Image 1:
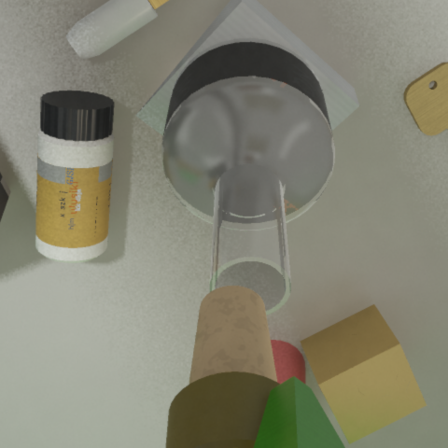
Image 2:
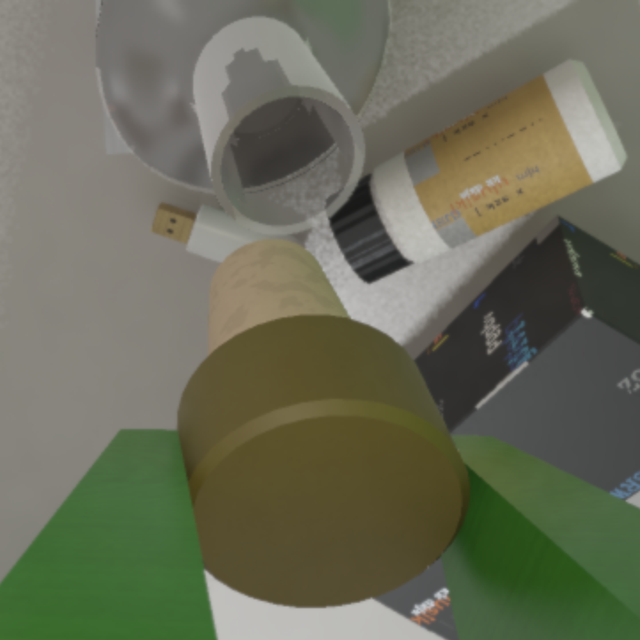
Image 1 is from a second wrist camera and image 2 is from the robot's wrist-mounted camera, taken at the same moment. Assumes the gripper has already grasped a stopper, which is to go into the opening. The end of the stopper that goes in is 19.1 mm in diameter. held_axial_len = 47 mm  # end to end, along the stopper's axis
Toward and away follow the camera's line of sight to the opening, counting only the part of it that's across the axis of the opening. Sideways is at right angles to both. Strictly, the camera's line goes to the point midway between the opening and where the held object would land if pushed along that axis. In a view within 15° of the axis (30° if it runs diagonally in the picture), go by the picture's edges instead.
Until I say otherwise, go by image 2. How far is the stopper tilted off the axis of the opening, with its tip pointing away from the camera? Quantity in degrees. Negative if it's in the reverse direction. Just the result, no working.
1
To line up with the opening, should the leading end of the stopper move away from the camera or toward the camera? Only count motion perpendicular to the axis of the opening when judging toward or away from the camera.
toward
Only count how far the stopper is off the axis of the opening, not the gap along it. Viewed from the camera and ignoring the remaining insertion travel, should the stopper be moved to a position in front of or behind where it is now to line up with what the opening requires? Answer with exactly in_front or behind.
in_front
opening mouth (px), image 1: (250, 288)
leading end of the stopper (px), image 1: (232, 309)
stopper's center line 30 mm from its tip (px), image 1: (233, 413)
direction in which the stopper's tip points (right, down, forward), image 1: [-0.04, -0.55, 0.84]
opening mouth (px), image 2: (286, 164)
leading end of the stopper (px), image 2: (266, 292)
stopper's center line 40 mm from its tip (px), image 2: (312, 476)
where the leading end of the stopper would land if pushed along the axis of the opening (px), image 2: (250, 233)
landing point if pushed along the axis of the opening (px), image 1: (233, 257)
